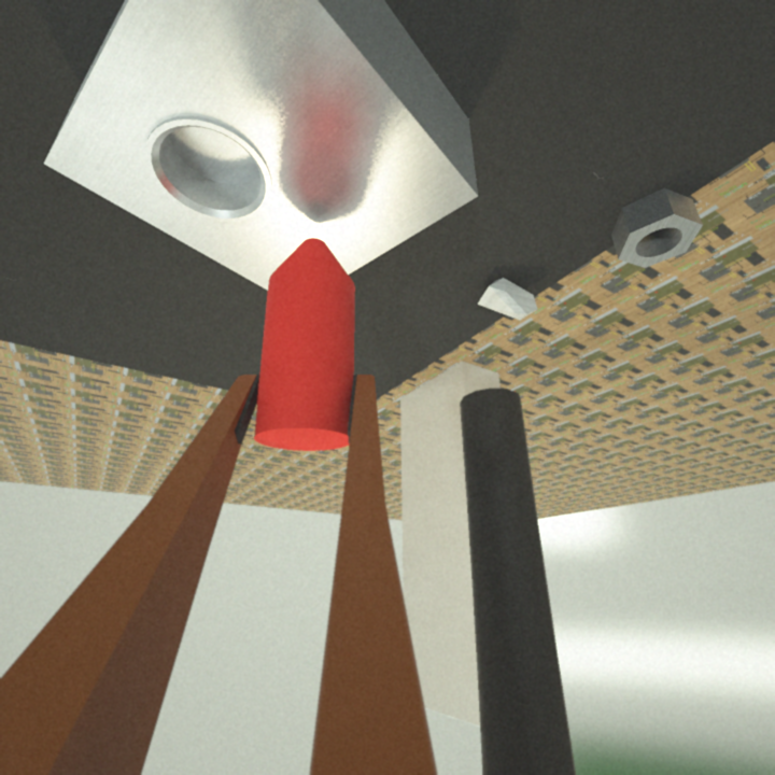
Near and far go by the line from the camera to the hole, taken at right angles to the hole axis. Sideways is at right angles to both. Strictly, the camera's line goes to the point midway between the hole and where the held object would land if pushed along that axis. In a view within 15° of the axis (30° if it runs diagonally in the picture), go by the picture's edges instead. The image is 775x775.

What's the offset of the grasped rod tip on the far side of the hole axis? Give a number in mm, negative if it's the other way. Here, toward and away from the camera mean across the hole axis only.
11.7
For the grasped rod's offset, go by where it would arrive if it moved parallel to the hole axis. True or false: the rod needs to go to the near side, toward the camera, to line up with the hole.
True
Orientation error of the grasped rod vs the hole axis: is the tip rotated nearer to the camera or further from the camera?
nearer
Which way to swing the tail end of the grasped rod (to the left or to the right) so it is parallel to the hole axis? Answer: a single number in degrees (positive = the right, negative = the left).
-2
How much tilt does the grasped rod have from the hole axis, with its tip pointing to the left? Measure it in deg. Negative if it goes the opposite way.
2
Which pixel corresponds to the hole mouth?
(210, 177)
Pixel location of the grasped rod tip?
(314, 245)
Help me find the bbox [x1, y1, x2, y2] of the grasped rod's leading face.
[302, 237, 326, 253]
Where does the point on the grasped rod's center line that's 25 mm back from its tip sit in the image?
(311, 302)
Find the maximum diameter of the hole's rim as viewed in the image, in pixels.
110
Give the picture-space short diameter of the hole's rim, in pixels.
72
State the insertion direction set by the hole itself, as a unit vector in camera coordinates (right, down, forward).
[0.00, -0.91, 0.42]
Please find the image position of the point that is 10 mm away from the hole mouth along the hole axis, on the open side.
(205, 198)
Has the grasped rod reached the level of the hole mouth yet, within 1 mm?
no
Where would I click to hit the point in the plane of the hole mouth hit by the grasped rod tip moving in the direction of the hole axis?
(316, 230)
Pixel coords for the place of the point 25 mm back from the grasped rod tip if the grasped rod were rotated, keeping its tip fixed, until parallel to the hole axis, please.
(309, 298)
